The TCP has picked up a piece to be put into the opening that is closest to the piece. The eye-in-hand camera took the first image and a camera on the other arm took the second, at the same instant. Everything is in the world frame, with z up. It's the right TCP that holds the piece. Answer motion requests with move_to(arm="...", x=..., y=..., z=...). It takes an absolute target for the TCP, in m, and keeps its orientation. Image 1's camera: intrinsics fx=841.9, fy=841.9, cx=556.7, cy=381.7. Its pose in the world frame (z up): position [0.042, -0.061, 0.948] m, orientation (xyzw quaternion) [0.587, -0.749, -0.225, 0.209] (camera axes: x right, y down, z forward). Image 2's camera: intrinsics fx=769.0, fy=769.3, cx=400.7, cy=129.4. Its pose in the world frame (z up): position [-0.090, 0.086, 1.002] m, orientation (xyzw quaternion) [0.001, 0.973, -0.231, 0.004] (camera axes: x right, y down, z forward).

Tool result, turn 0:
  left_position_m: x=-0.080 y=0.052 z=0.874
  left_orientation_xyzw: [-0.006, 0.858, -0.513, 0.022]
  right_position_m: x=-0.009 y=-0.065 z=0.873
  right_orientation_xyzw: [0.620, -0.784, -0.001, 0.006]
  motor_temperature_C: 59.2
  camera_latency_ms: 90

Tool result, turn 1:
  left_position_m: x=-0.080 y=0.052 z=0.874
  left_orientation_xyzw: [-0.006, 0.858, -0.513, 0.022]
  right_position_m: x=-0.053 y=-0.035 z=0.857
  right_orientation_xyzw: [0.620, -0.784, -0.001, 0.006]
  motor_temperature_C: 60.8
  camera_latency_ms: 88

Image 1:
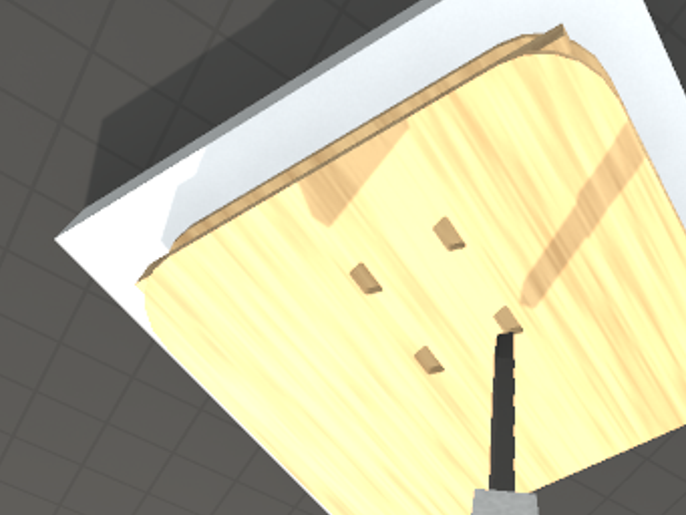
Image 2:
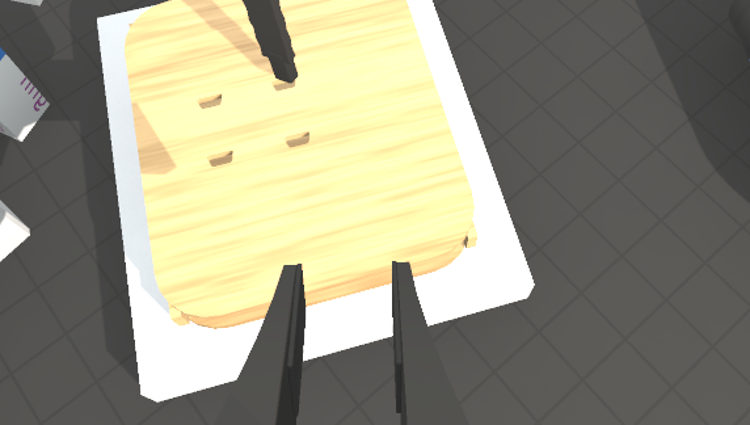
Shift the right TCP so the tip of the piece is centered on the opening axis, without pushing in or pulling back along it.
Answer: move_to(arm="right", x=-0.051, y=-0.036, z=0.857)
